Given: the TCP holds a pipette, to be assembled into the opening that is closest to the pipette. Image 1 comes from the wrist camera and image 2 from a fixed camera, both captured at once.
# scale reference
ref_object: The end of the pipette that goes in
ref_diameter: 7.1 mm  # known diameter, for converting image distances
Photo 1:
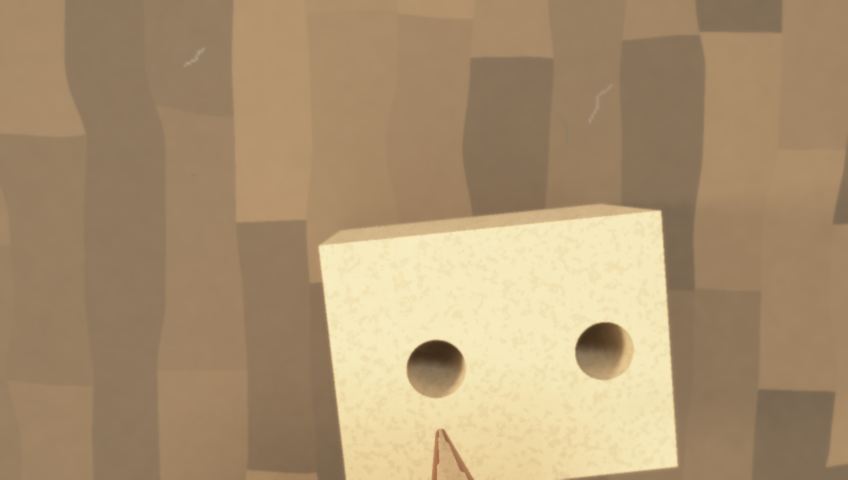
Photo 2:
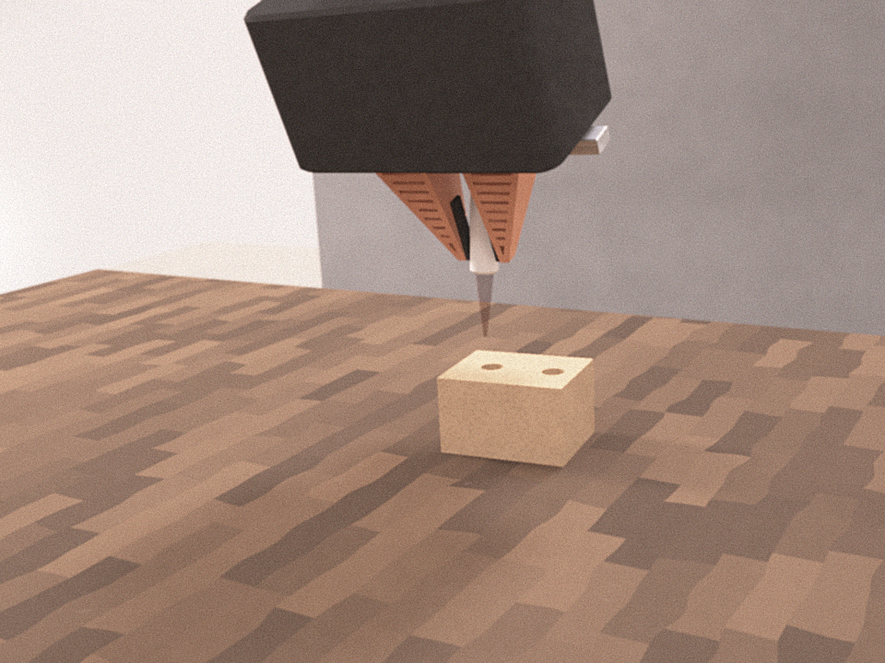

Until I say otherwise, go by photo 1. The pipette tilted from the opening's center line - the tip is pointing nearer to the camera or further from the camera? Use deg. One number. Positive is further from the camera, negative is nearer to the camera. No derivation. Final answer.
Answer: 0
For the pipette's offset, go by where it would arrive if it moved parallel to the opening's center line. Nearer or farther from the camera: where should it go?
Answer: nearer
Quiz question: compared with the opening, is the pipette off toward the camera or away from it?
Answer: Away from it
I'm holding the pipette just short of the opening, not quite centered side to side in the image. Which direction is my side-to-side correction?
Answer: Rightward.
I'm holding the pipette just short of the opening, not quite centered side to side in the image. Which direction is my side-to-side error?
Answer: Leftward.
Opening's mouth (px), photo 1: [436, 369]
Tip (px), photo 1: [440, 433]
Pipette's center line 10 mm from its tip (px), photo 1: [448, 465]
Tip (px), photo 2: [485, 336]
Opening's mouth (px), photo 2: [492, 366]
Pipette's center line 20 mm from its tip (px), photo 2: [484, 287]
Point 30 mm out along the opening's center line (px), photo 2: [489, 294]
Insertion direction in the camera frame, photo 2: [0.05, 0.96, 0.26]
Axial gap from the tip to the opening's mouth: 13.9 mm
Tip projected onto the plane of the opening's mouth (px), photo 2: [486, 369]
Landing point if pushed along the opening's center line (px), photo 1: [436, 398]
